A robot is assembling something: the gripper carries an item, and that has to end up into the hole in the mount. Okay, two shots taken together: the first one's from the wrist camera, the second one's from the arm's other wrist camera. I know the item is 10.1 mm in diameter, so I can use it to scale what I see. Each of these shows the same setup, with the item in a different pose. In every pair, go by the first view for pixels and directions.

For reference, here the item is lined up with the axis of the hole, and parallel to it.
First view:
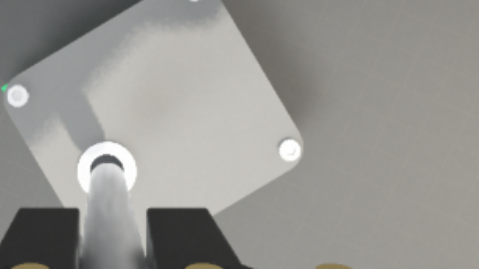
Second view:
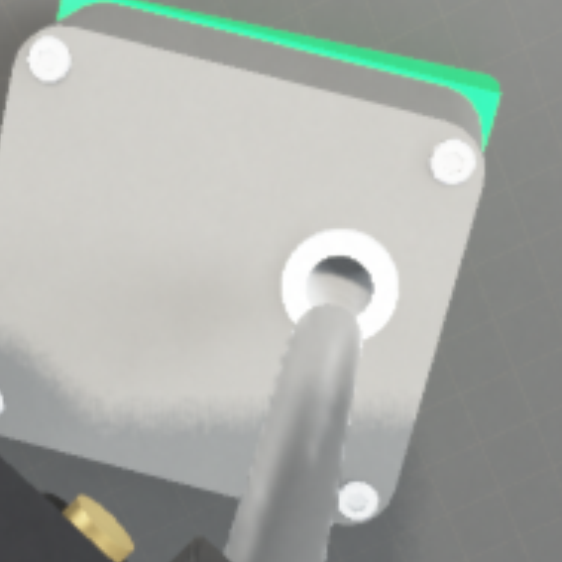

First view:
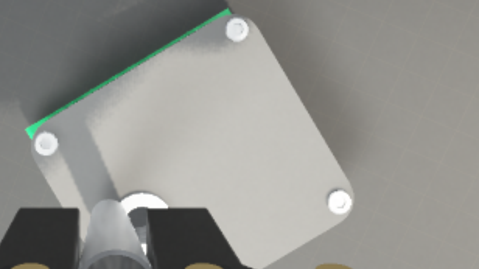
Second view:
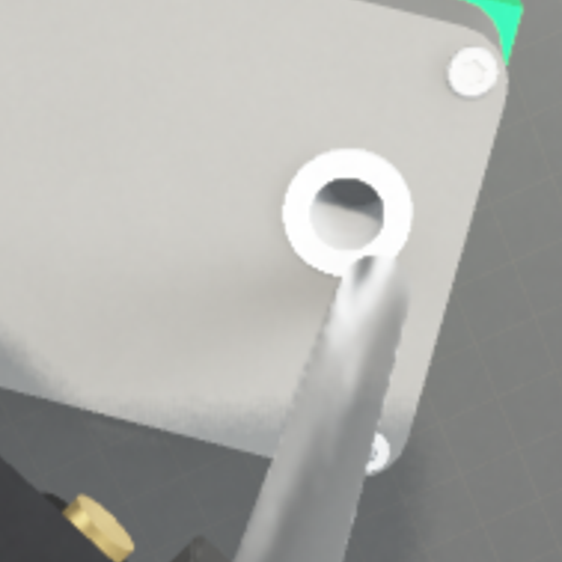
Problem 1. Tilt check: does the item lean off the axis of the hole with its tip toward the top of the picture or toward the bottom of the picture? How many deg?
5° down

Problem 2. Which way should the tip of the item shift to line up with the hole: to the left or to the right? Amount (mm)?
9.6 mm right
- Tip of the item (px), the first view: (108, 217)
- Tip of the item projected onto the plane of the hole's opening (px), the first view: (108, 214)

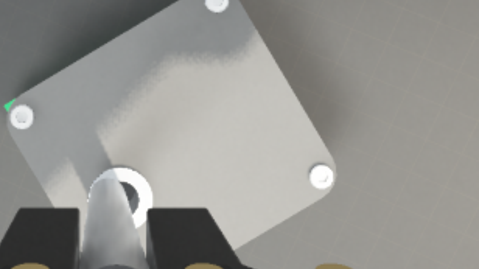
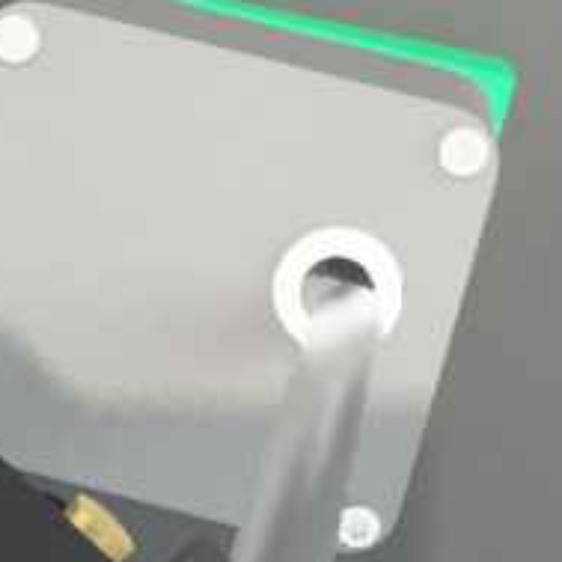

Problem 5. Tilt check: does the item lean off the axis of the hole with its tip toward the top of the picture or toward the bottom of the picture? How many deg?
2° down

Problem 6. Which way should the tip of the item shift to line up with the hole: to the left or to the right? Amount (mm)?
3.6 mm right
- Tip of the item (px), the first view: (107, 196)
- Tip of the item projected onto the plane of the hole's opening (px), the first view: (107, 195)
